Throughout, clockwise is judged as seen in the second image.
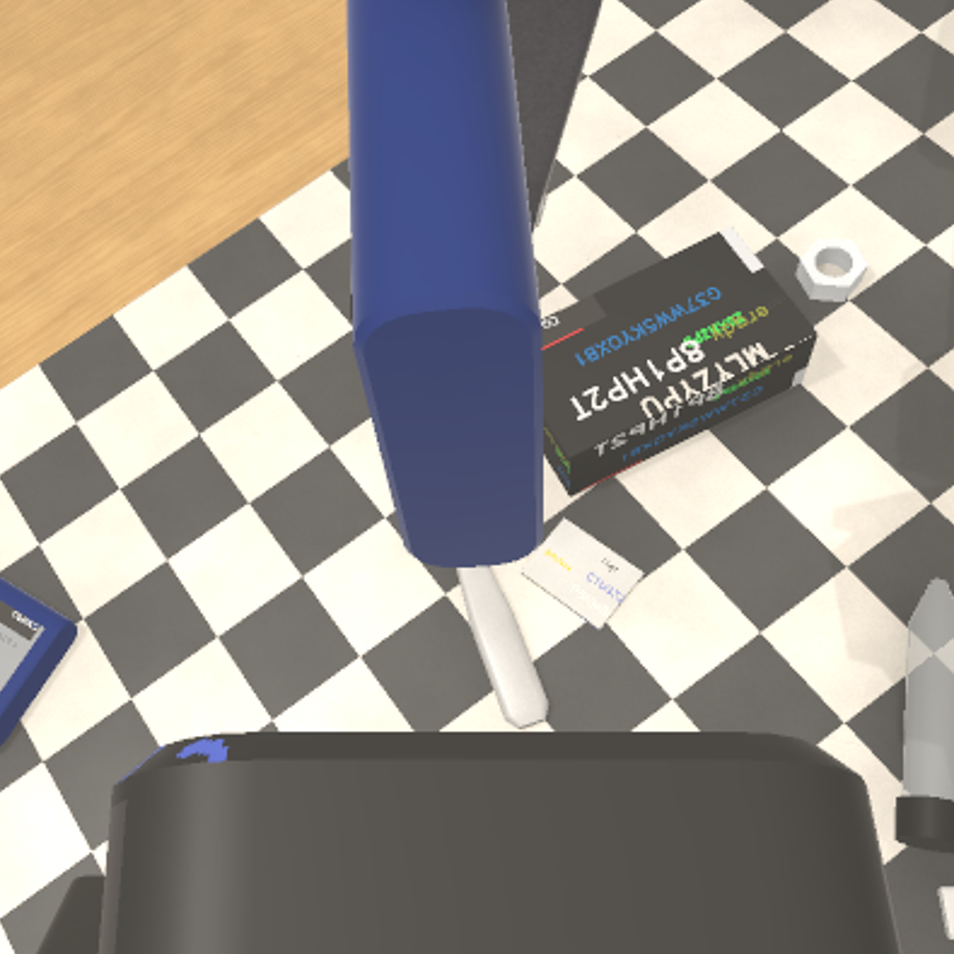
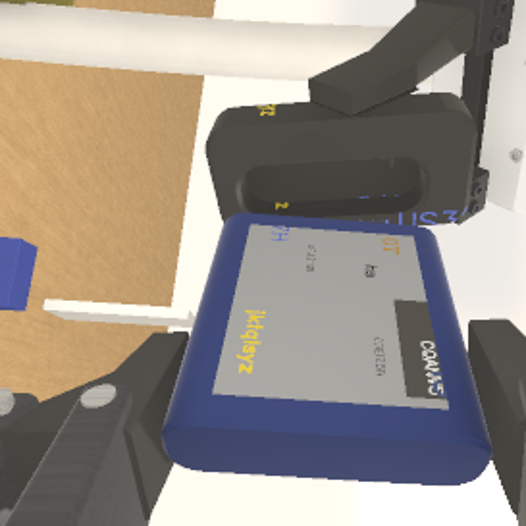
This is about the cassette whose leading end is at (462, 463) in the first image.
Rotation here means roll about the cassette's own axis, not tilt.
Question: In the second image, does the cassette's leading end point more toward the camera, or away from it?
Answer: away

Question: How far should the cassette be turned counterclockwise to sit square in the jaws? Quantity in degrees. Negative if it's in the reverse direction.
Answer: 9
